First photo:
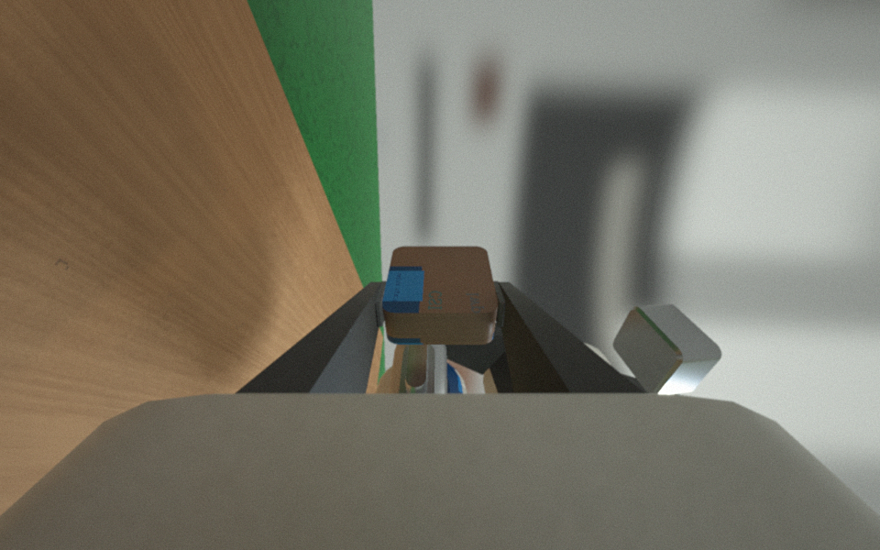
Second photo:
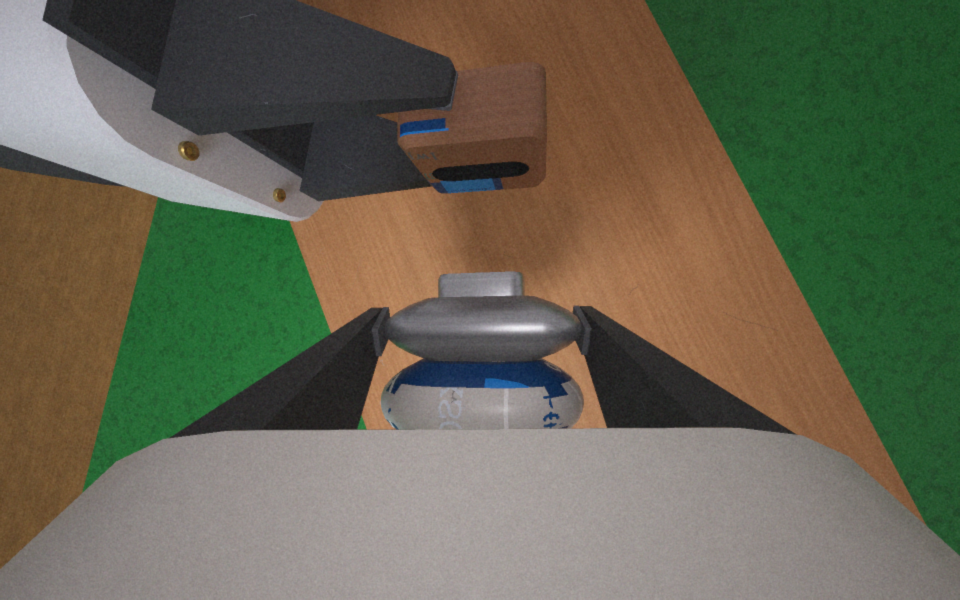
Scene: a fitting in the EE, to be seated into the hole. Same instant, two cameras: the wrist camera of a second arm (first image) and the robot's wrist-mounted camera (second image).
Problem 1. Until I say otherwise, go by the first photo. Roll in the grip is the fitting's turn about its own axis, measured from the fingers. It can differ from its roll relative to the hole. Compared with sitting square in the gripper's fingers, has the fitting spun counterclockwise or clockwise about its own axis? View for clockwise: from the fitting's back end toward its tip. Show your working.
Across its tip, its midline runs from (407, 361) to (426, 361)
Square in the fingers, that would run from (407, 362) to (426, 359)
So it's rolled about 9° counterclockwise
=> Counterclockwise

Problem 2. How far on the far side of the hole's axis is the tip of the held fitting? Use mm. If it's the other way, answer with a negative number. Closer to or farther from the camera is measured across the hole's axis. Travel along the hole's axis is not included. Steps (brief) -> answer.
The first photo: tip at (417, 361), hole at (436, 310)
The second photo: tip at (480, 274), hole at (480, 172)
Let g be the gap along the axis, d the offset away from the first photo's camera, and s the offset to the right in the first photo
s ≈ -8.3 mm
In the first photo it looks 21.2 mm out along the axis: 0.72 g - 0.69 d - 0.03 s = 21.2
In the second photo it looks 0.0 mm across the axis (right is positive): 0.99 d - 0.1 s = 0.0
Solving: g = 28.3 mm, d = -0.8 mm
=> -0.8

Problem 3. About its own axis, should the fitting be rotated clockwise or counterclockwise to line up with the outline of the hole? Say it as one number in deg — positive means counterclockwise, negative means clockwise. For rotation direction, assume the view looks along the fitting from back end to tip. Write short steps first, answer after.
Across its tip, its midline runs from (407, 361) to (426, 361)
Matched to the hole, that would run from (407, 361) to (426, 361)
So it's rolled about 0°
=> 0

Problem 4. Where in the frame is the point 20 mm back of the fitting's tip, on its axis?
(419, 388)

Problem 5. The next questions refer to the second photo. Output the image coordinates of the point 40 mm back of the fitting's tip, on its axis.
(482, 409)

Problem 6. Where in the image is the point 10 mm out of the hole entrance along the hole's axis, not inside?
(480, 206)

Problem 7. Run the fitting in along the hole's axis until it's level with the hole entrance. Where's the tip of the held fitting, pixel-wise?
(480, 183)

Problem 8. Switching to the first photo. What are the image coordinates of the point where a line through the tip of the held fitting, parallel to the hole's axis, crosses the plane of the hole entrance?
(413, 312)
